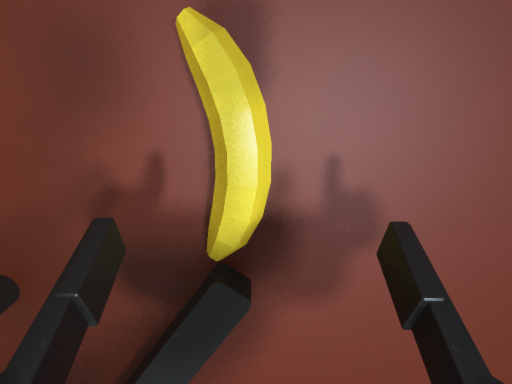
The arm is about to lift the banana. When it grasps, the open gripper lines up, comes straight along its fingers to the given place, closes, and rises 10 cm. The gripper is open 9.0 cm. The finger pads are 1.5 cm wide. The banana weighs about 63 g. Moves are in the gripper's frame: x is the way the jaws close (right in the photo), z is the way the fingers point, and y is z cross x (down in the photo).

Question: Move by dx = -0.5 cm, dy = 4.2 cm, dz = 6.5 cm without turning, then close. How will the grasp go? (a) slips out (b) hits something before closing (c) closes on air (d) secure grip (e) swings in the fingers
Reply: d
